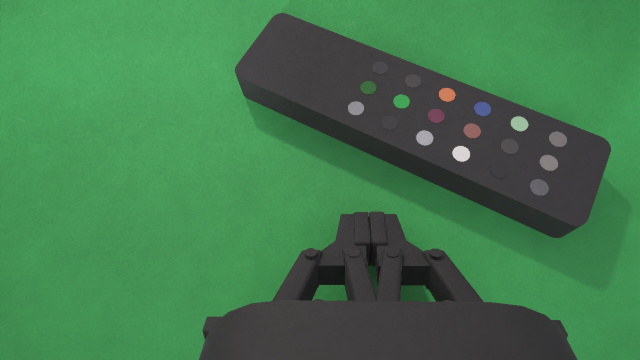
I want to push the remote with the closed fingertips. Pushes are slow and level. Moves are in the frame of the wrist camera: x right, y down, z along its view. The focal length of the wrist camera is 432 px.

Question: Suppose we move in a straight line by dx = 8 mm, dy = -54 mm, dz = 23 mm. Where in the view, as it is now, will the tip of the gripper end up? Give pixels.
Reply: [380, 101]

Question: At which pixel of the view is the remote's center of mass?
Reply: [407, 115]

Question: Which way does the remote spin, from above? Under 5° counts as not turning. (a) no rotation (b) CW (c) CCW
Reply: b

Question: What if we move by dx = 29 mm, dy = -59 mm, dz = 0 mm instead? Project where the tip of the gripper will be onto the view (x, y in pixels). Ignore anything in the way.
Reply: [437, 81]

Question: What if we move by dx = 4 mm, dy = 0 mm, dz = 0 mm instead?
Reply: [377, 223]
